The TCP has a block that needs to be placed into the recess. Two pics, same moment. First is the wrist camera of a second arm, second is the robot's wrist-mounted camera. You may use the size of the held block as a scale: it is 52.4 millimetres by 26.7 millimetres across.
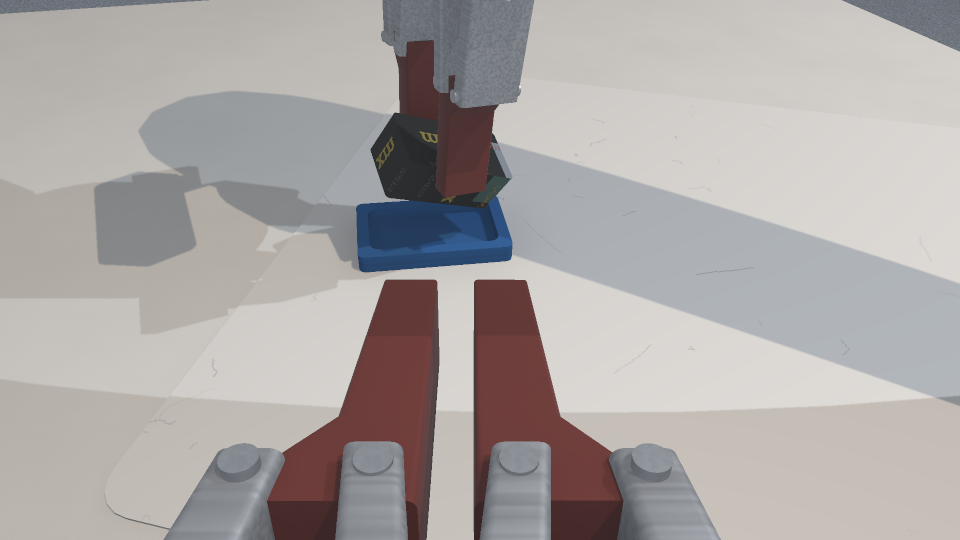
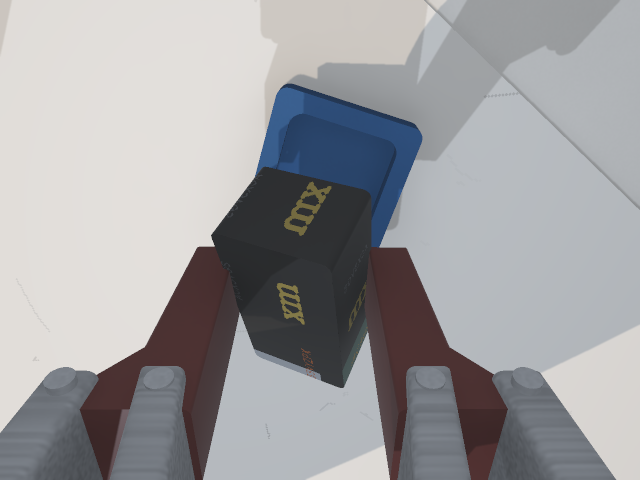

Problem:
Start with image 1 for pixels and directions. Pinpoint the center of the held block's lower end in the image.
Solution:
(430,179)
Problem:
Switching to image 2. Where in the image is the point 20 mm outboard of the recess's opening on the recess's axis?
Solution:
(313,248)
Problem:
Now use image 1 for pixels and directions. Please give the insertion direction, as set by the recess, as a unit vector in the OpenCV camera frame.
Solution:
[-0.03, 0.78, 0.63]
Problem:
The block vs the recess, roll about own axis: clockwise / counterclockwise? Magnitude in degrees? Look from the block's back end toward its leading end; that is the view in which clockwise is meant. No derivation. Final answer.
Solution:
Counterclockwise, 16.5°
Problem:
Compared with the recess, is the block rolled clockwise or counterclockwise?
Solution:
Counterclockwise
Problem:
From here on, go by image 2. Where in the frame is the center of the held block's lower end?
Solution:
(322,254)
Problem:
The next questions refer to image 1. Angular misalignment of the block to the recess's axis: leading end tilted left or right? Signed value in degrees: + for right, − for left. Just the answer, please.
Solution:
-30.3
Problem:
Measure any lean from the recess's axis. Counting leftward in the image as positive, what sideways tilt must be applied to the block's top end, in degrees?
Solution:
30.3°
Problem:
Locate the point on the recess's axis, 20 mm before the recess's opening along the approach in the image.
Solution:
(431,186)
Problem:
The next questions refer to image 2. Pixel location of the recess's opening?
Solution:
(317,218)
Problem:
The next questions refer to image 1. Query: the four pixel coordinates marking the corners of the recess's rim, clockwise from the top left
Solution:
(367,209), (487,201), (499,240), (369,249)
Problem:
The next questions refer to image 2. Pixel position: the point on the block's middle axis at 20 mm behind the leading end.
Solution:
(288,316)
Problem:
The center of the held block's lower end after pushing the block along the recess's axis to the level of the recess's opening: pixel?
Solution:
(325,220)
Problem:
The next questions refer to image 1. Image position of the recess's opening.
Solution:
(432,224)
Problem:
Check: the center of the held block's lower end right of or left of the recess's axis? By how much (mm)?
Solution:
0 mm
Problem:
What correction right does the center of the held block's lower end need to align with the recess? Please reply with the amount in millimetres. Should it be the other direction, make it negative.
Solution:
0
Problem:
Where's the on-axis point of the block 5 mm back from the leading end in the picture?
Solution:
(435,171)
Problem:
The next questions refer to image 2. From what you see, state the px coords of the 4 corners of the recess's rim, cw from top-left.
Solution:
(292,109), (400,144), (337,308), (244,282)
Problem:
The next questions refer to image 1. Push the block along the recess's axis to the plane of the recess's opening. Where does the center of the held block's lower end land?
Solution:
(431,221)
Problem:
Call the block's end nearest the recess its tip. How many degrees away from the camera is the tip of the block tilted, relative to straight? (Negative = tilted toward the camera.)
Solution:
13.1°
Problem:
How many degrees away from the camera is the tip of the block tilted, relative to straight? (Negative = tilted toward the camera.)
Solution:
13.1°
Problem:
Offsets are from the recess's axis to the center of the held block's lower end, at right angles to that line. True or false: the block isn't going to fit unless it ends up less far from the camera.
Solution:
True
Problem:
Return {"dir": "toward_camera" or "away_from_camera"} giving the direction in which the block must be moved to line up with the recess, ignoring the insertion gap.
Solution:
{"dir": "toward_camera"}
